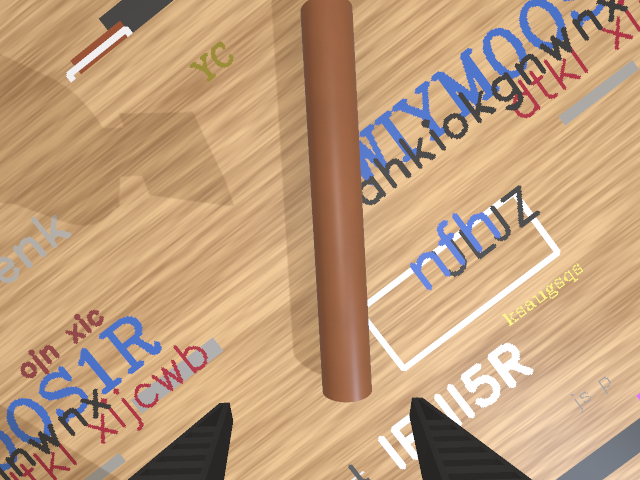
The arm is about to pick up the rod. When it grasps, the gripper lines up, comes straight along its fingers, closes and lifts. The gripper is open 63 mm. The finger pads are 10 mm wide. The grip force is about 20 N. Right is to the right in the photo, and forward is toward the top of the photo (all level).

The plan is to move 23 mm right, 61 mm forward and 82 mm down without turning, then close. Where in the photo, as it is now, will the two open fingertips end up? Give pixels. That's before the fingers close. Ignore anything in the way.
[303, 231] and [414, 228]

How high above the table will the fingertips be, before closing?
10 mm

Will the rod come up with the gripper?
Yes

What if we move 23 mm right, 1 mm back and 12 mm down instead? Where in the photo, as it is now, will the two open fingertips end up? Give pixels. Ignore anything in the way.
[298, 397] and [462, 392]

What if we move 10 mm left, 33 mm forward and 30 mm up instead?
[164, 348] and [401, 341]

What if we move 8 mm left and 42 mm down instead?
[234, 364] and [369, 361]
